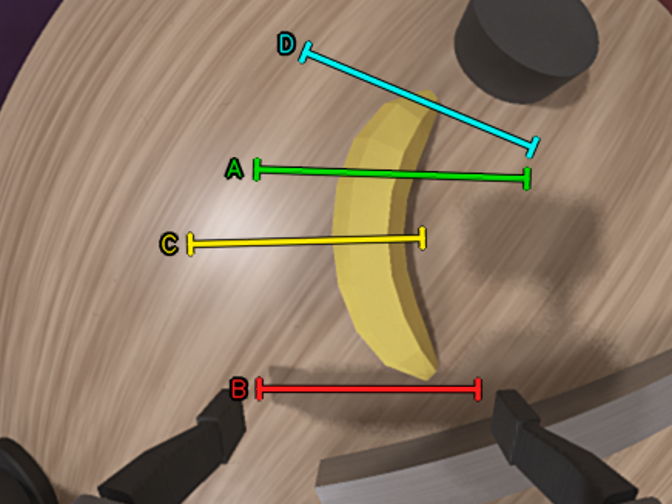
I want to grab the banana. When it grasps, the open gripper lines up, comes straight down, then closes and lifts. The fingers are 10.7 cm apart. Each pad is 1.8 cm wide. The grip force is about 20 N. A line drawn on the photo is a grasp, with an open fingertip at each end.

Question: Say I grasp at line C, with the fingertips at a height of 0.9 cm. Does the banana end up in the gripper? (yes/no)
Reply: yes
